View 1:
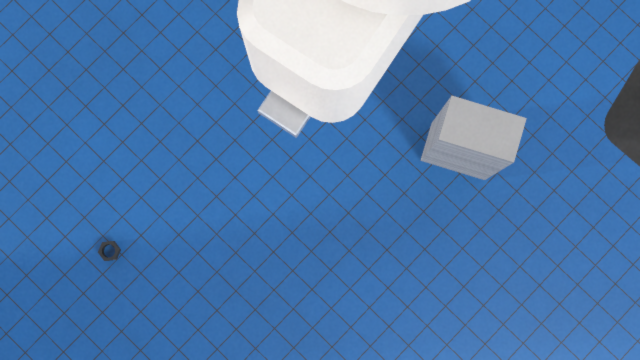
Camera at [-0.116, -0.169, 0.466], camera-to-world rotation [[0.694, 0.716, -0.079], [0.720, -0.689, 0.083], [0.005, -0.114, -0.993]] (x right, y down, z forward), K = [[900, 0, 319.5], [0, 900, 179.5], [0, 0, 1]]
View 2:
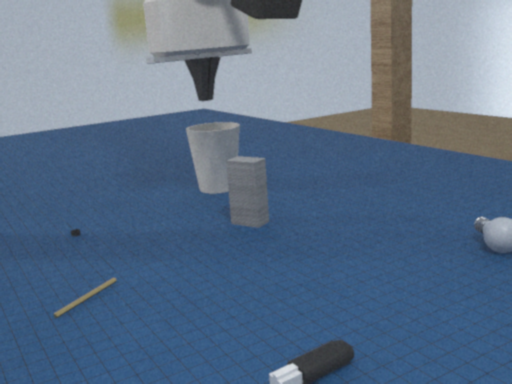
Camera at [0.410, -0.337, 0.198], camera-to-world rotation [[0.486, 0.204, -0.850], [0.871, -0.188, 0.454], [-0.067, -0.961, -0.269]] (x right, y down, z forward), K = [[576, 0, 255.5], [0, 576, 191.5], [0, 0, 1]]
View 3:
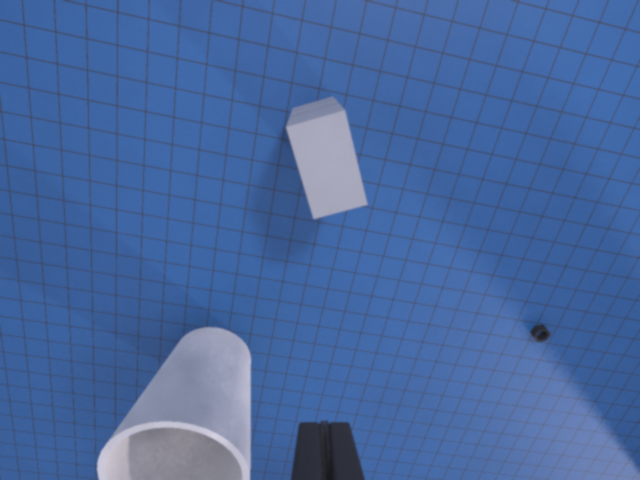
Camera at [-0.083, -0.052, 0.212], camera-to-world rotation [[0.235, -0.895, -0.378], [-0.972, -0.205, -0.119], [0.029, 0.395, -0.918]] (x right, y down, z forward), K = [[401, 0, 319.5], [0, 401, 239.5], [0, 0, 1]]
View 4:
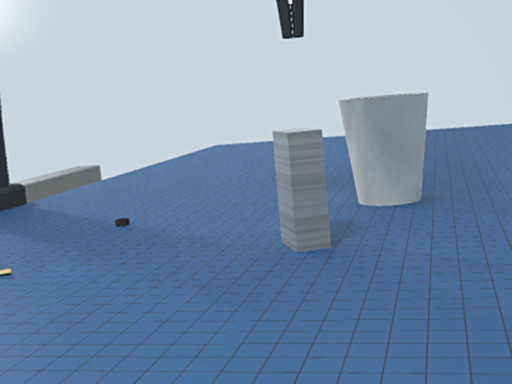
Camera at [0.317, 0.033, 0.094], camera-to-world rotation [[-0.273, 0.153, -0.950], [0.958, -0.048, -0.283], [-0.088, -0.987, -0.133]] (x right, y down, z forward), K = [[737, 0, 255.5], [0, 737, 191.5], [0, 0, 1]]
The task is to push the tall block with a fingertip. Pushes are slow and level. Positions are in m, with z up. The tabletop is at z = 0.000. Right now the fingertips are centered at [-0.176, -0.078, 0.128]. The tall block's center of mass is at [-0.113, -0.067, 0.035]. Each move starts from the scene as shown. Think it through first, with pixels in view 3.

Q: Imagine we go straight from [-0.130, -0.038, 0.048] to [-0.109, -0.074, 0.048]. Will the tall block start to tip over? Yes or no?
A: Center of mass: [324, 149]
Path: [247, 177] to [346, 149]
The push is 0.048 m up, and the edge of the base is 0.010 m past the center of mass.
Tipping takes table friction over about 0.2, and most tables have more.
Answer: Yes

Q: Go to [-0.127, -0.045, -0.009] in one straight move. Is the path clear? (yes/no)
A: Path of the gripper's tip: [323, 432] to [276, 149]
Height above the table: 0.128 m to -0.009 m
After 0.098 m, a finger hits the tall block at [311, 211].
Answer: no
